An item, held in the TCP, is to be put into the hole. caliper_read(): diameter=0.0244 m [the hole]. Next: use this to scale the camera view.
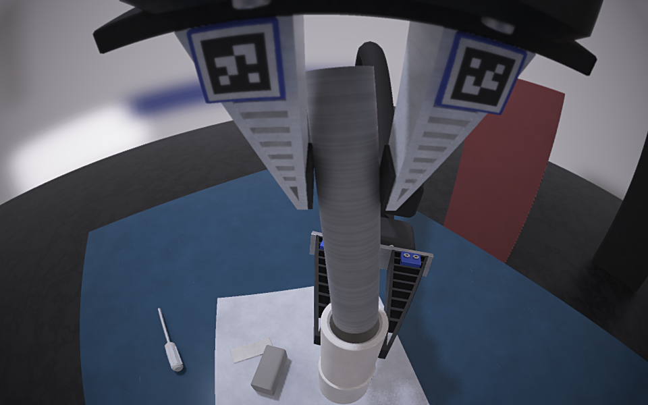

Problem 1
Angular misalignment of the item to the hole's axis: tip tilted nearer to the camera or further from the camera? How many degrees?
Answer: nearer, 3.8°
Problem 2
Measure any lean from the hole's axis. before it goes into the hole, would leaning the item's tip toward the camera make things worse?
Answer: yes
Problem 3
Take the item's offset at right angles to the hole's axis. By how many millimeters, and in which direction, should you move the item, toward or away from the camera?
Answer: 1.9 mm toward the camera
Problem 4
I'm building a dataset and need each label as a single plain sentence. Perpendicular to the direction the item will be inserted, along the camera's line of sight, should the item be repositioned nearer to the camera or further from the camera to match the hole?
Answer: It should be repositioned nearer to the camera.
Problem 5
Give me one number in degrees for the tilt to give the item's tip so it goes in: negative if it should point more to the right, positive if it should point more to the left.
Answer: +7.3°
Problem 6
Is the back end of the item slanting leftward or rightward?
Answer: It slants leftward.
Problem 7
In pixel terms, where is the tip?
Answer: (355, 315)
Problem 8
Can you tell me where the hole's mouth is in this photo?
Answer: (354, 320)
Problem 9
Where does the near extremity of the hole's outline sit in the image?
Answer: (351, 341)
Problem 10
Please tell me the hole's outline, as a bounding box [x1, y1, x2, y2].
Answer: [329, 301, 380, 342]
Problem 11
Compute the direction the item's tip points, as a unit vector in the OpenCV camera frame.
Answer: [0.10, 0.90, 0.43]
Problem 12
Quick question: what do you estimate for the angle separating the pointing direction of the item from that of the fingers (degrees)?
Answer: 29.0°
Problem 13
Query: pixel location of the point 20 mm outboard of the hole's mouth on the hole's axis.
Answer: (359, 295)
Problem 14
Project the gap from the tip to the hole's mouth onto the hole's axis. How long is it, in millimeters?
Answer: 1.7 mm
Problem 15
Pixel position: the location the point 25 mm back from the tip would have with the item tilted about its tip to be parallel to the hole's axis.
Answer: (360, 281)
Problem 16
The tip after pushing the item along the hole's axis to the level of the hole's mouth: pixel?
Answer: (355, 317)
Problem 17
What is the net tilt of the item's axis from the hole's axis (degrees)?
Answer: 8.2°
